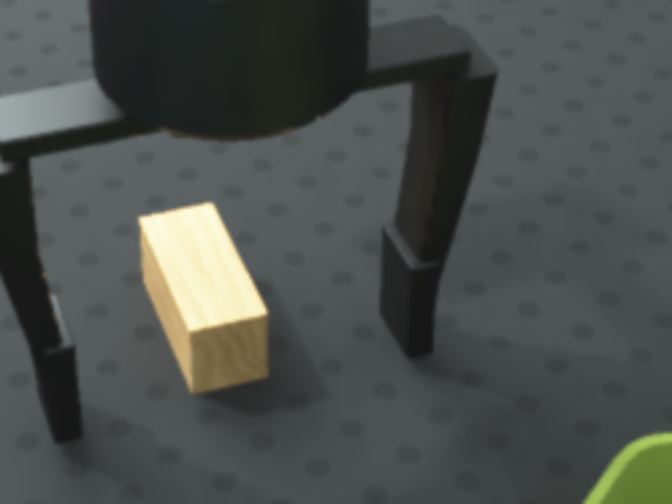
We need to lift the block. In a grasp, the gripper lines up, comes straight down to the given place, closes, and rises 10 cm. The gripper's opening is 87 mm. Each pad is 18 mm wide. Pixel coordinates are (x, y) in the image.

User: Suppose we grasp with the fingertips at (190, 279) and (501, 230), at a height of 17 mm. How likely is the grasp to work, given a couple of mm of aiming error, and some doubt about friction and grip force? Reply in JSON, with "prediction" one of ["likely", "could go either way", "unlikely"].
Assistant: {"prediction": "unlikely"}
